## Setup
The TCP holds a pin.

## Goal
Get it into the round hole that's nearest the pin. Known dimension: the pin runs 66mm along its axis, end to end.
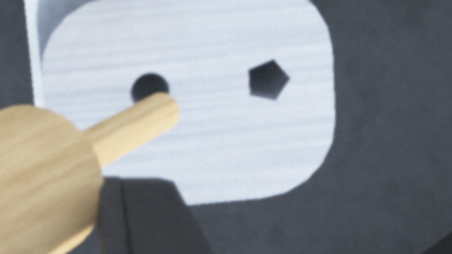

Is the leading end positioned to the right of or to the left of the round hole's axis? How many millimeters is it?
Right, 0.7 mm

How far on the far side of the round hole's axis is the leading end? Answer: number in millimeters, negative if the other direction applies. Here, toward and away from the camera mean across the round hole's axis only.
-1.6

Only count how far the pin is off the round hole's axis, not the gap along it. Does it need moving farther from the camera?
Yes.

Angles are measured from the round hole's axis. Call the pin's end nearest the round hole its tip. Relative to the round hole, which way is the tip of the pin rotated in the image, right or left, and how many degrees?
Right, 21 degrees

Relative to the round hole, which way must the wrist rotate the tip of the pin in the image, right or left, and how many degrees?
Left, 21 degrees

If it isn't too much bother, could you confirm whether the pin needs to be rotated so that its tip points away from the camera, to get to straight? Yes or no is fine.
No

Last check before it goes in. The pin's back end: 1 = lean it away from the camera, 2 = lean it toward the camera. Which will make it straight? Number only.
1

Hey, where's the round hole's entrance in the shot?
[150, 92]

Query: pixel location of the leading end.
[162, 111]

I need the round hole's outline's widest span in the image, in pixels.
39 px

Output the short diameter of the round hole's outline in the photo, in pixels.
37 px

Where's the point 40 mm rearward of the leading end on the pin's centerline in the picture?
[31, 181]

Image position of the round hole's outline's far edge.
[155, 109]

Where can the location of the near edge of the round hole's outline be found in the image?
[144, 74]

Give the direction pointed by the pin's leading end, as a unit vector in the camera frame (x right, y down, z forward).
[0.41, -0.19, 0.89]

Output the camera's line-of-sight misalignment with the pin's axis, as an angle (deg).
21°

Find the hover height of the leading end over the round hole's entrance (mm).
13.4 mm

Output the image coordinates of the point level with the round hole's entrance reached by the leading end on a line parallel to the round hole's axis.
[152, 79]
